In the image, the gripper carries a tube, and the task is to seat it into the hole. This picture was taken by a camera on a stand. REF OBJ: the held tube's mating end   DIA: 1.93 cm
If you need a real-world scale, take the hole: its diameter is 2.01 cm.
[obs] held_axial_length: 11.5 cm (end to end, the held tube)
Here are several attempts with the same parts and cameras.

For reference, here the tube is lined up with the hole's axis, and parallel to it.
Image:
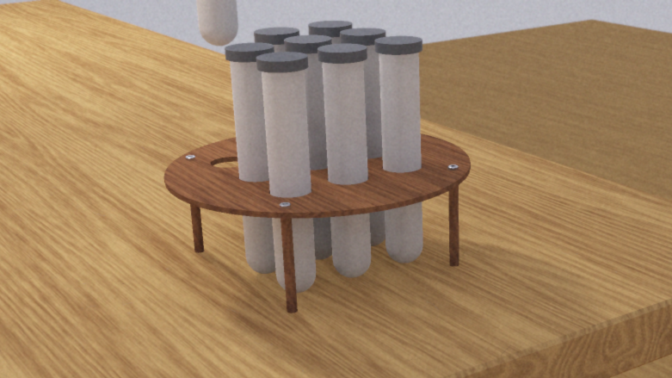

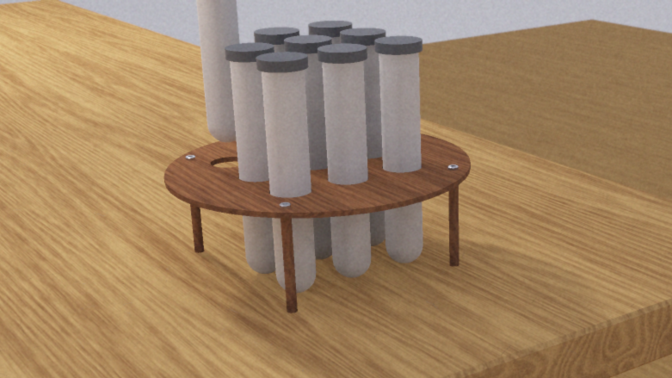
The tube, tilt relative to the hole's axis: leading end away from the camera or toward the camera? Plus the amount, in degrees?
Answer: 0 deg

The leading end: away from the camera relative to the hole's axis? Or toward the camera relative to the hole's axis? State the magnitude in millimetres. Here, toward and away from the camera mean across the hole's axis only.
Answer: Toward, 0.1 mm
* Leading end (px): [228, 141]
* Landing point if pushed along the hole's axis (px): [229, 162]

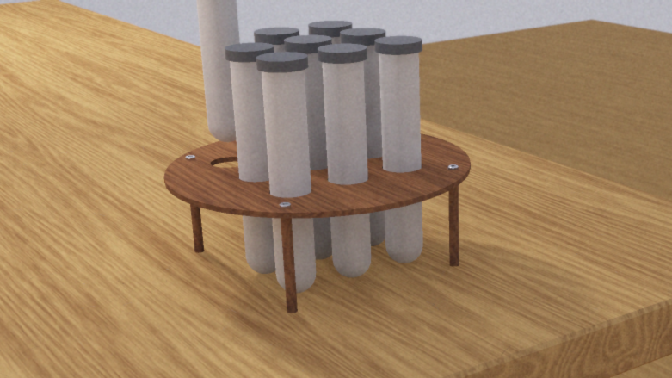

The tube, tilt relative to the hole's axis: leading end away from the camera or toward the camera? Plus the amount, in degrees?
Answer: 0 deg

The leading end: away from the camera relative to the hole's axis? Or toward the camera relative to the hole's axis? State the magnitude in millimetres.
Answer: Away, 0.3 mm
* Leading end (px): [228, 141]
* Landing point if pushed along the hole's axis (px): [230, 161]

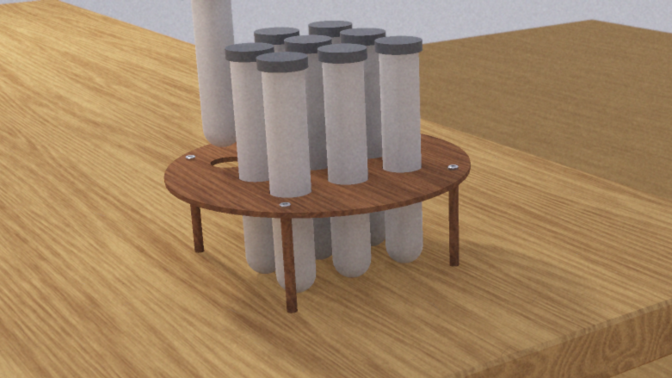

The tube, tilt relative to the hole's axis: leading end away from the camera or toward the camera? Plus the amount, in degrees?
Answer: 0 deg

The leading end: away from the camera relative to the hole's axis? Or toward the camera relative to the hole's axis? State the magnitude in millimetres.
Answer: Away, 2.0 mm
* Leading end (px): [223, 146]
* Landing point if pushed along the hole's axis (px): [224, 161]
